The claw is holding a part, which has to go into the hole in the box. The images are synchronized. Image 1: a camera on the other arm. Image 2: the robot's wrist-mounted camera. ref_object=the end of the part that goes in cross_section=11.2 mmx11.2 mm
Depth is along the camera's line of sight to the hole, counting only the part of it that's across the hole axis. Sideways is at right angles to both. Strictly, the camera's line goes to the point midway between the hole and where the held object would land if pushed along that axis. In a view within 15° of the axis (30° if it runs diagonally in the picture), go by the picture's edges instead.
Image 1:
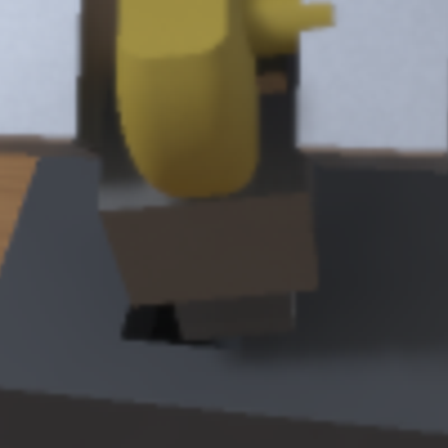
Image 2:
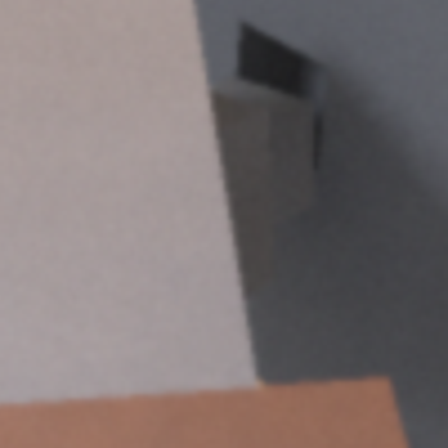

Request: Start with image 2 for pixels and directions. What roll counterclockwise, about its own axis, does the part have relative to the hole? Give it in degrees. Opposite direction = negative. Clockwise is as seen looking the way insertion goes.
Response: 11

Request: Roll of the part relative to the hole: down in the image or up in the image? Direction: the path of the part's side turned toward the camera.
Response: Up

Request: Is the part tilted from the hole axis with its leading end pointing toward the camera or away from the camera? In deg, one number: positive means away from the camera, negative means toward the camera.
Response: 2

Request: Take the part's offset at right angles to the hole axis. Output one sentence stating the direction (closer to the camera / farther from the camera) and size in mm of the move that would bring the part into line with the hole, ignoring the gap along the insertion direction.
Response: Move it 3 mm closer to the camera.

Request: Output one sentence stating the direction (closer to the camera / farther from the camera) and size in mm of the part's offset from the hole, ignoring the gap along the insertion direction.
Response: The part is 3 mm farther from the camera.
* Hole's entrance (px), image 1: (191, 298)
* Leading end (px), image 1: (239, 296)
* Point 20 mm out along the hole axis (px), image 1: (169, 160)
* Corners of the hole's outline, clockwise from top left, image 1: (145, 248), (261, 259), (238, 350), (119, 338)
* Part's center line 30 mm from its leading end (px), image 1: (194, 78)
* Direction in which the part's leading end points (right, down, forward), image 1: [0.08, 0.62, 0.78]
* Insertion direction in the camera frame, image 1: [0.03, 0.61, 0.79]
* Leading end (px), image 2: (275, 138)
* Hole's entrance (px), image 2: (278, 94)
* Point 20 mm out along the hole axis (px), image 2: (133, 166)
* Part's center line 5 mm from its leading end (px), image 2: (241, 153)
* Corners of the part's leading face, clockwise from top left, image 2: (236, 78), (312, 102), (315, 199), (240, 172)
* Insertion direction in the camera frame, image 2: [0.68, -0.30, 0.67]
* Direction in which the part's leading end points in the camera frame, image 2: [0.68, -0.26, 0.69]
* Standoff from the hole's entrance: 0 mm
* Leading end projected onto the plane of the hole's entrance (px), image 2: (278, 136)
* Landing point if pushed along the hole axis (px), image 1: (240, 299)

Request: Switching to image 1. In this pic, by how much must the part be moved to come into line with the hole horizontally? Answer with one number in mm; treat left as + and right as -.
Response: +5 mm
